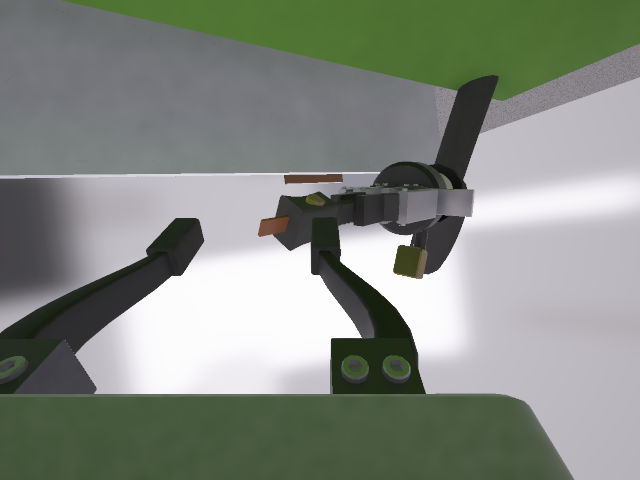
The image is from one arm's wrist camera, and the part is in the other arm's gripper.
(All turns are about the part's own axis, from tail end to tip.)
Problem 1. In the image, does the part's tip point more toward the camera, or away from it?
Toward
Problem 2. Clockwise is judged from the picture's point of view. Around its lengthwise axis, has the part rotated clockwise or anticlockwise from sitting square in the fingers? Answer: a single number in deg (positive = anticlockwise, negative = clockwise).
-25
